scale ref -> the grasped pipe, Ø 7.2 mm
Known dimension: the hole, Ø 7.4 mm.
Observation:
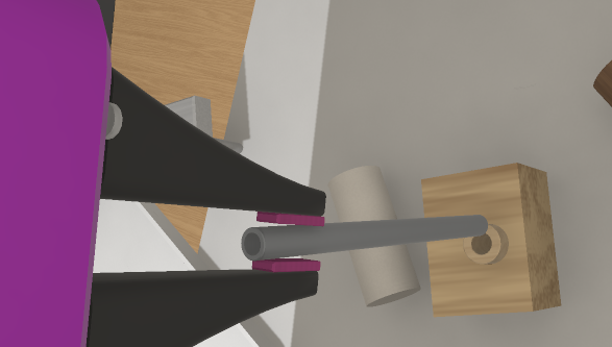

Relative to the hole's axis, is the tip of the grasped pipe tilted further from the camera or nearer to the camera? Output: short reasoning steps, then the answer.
If it were straight, the grasped pipe would be seen about 24° from end-on
It's seen about 27° from end-on
Its rear end leans 27 - 24 = 3° further from the camera, so its tip points nearer to the camera
=> nearer
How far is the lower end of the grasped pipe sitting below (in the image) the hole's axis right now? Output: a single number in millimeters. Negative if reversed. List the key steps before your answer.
Tip at [478, 225], hole at [481, 243]
Gap along the axis ≈ 4.8 mm
Pushed straight in, it lands at [483, 225]
Its miss has a component of 17.9 px toward the top of the picture
Scale that way ≈ 2.95 px/mm
Offset = 17.9 / 2.95 = 6.1 mm
=> -6.1
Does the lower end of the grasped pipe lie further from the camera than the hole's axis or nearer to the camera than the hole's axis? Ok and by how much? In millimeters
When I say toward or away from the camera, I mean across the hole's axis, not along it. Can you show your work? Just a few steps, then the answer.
Tip at [478, 225], hole at [481, 243]
Gap along the axis ≈ 4.8 mm
Pushed straight in, it lands at [483, 225]
Its miss has a component of 1.8 px nearer to the camera
Scale that way ≈ 2.74 px/mm
Offset = 1.8 / 2.74 = 0.7 mm
=> nearer, 0.7 mm
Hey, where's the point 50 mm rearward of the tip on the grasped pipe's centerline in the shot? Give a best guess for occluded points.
[395, 232]
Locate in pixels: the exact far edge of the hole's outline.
[471, 242]
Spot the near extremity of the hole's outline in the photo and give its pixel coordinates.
[491, 244]
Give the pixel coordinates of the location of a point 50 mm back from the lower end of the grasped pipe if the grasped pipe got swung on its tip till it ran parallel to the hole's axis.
[404, 218]
